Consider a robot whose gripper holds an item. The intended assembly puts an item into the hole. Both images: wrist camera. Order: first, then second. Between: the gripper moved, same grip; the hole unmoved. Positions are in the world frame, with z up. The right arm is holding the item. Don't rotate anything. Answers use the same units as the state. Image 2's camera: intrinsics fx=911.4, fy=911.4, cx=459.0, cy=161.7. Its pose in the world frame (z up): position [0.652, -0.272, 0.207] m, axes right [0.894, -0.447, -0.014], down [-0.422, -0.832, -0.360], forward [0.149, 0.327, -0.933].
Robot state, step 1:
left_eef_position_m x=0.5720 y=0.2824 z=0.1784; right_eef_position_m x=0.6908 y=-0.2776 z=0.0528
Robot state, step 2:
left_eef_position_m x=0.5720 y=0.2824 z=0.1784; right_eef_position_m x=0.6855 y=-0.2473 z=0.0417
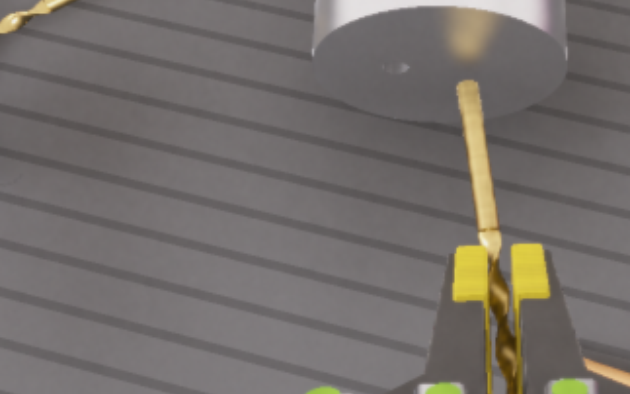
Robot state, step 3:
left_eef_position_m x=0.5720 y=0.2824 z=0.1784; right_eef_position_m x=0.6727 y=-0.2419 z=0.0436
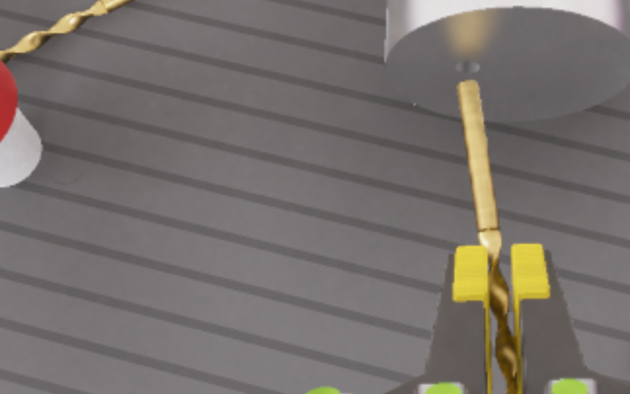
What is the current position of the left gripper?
x=0.5720 y=0.2824 z=0.1784
